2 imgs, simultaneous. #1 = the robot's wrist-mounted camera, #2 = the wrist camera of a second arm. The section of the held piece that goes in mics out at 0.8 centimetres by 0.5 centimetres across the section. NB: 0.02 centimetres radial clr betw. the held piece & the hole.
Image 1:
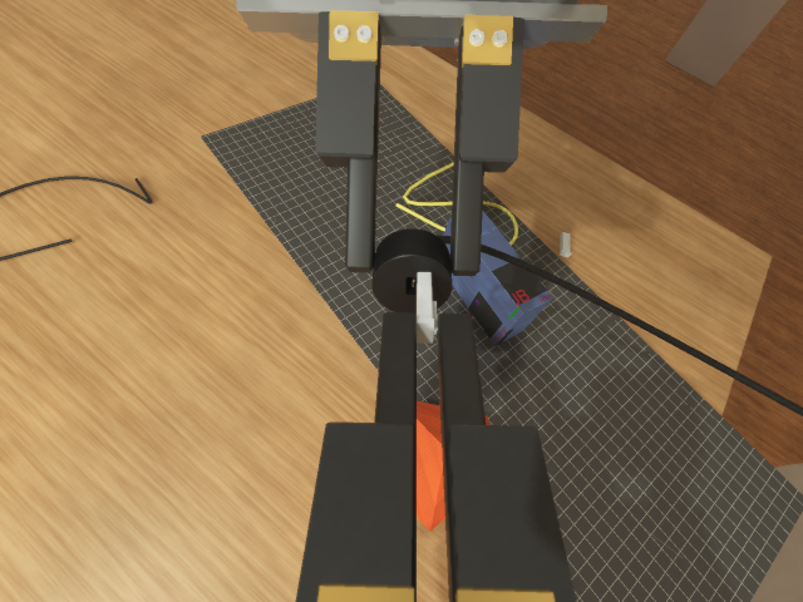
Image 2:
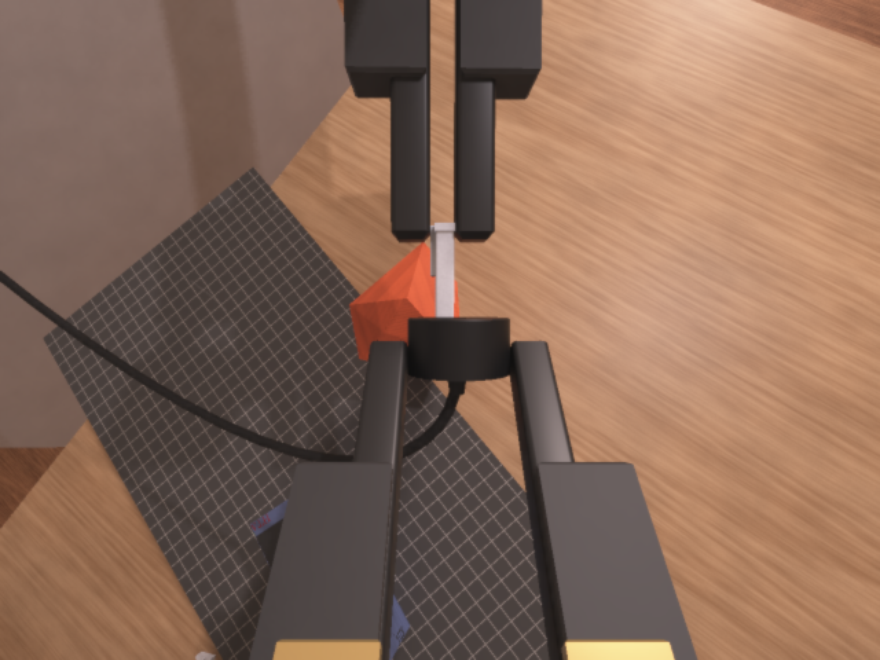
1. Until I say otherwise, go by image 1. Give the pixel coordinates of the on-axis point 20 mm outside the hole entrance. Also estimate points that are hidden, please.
[413, 326]
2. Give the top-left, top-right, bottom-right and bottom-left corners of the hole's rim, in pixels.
[406, 277], [421, 277], [420, 295], [405, 294]
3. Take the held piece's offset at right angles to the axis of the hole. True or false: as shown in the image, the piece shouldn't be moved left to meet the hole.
False
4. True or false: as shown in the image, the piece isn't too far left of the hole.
True
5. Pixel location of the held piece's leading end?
[423, 280]
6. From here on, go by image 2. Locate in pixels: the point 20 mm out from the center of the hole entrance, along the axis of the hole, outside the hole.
[457, 247]
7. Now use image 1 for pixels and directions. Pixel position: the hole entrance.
[413, 286]
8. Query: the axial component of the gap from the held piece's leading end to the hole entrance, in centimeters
0.0
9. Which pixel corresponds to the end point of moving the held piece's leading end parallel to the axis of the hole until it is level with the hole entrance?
[423, 280]
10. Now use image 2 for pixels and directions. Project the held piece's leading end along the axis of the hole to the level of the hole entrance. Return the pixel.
[444, 318]
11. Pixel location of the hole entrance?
[457, 318]
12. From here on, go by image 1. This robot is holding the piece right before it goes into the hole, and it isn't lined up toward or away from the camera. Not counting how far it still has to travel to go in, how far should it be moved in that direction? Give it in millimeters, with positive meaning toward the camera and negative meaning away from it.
-3 mm
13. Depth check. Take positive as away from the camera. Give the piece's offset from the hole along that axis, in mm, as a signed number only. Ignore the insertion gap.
-3
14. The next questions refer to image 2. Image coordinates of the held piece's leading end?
[444, 317]
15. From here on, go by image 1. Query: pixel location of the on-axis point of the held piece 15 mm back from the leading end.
[424, 309]
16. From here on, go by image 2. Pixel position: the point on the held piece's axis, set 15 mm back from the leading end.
[444, 264]
